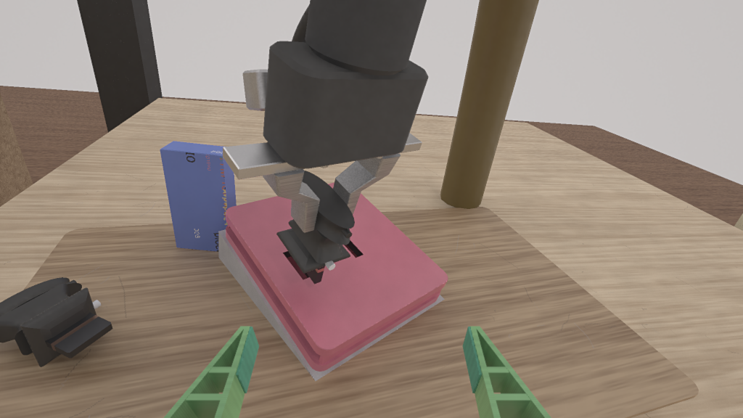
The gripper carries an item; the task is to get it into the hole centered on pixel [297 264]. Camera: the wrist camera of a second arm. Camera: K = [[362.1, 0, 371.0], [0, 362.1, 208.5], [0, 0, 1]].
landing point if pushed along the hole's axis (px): (305, 283)
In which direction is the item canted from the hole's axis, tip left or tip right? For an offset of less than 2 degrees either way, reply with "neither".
neither
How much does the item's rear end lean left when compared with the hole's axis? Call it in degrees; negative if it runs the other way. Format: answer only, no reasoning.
0
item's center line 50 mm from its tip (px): (319, 214)
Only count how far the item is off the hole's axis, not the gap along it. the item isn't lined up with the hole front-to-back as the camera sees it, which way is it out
forward, toward the camera
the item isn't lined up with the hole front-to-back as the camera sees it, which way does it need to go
back, away from the camera
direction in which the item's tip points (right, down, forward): [-0.24, 0.77, 0.59]
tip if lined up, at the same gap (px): (299, 251)
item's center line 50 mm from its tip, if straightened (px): (319, 214)
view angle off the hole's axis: 43 degrees
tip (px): (308, 270)
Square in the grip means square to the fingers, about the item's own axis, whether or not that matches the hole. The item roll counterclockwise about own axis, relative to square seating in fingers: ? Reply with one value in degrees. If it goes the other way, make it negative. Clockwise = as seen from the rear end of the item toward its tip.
0
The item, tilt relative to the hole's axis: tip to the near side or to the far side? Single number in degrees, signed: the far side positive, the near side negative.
0
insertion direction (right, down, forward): [-0.24, 0.77, 0.59]
